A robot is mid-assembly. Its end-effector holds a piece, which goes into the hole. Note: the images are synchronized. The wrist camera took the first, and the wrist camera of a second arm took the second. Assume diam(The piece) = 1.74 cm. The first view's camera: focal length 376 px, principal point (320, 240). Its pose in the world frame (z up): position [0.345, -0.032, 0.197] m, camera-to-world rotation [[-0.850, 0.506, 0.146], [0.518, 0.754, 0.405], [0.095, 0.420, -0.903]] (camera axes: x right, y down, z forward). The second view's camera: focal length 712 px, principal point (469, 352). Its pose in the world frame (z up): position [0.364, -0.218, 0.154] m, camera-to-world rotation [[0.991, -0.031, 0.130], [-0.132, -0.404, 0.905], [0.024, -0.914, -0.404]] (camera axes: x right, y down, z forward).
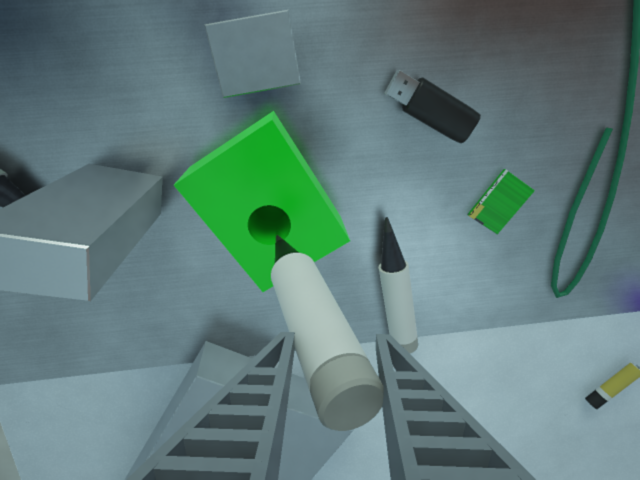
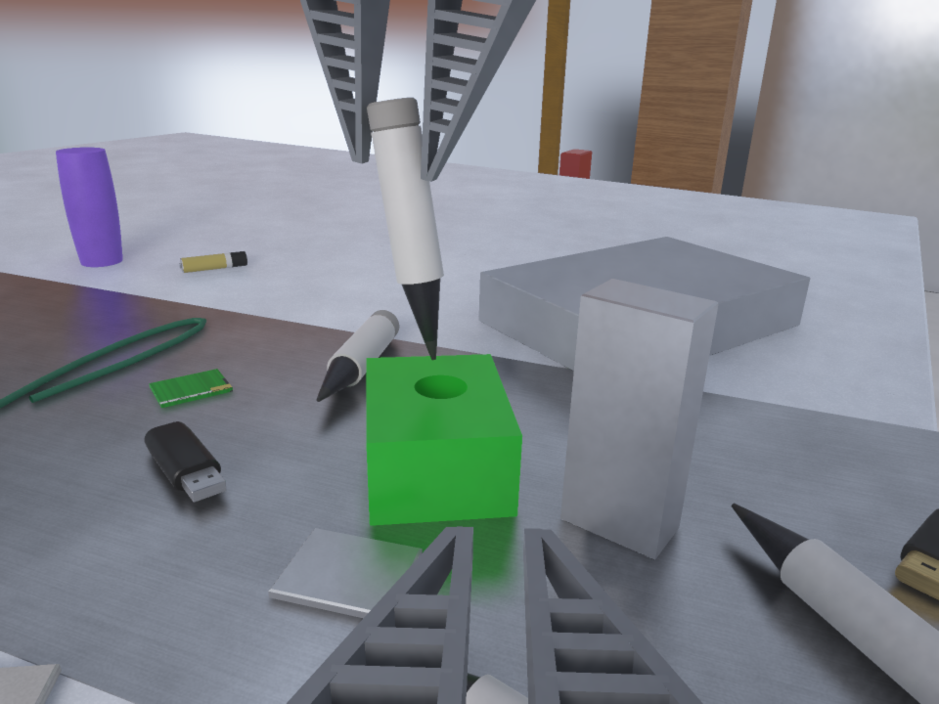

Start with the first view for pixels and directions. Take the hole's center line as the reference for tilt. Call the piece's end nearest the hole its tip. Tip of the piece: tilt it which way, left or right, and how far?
11.8° to the right

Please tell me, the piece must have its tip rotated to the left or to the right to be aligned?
To the right.

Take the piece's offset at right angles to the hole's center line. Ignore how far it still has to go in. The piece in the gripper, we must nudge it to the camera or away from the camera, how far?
To the camera, 1 mm.

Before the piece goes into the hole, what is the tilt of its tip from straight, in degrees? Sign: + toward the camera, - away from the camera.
+1.7°

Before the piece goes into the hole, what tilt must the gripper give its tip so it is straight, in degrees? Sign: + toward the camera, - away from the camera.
-1.7°

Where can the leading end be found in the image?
(277, 236)

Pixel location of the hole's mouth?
(269, 225)

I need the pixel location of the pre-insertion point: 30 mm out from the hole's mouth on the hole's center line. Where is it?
(267, 254)

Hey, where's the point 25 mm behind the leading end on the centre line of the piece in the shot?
(290, 264)

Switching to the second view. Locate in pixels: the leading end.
(433, 359)

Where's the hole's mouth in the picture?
(440, 386)

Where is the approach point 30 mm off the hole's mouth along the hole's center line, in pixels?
(441, 312)

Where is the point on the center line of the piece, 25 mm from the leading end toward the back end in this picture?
(423, 295)

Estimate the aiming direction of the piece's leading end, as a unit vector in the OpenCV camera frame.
[0.14, 0.95, 0.28]

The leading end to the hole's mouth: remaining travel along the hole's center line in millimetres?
10 mm

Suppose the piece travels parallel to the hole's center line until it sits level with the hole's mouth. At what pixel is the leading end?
(433, 383)

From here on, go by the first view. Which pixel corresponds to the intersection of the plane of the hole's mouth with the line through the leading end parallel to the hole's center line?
(277, 228)
